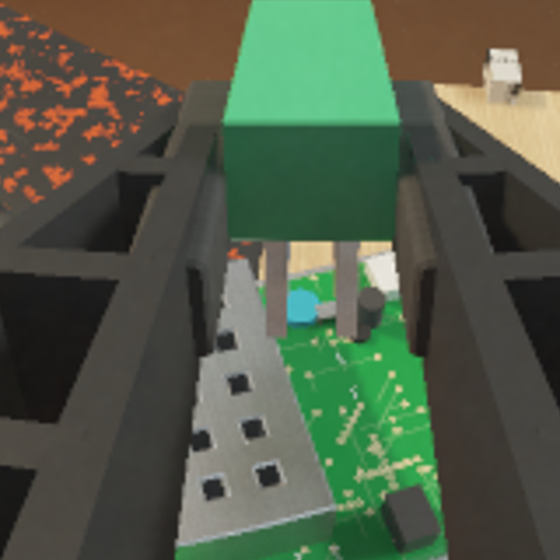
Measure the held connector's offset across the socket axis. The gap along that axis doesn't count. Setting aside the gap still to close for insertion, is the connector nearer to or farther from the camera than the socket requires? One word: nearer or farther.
farther

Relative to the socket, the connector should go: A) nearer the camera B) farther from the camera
A

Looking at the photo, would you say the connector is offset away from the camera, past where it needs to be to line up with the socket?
Yes

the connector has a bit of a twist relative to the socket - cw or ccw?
cw

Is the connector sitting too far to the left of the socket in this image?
No

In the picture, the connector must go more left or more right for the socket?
More left

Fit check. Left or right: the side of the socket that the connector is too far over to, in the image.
Right

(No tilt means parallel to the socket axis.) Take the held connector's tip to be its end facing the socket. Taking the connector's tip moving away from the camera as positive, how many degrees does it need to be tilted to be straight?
18°

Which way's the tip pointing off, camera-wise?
Toward the camera.
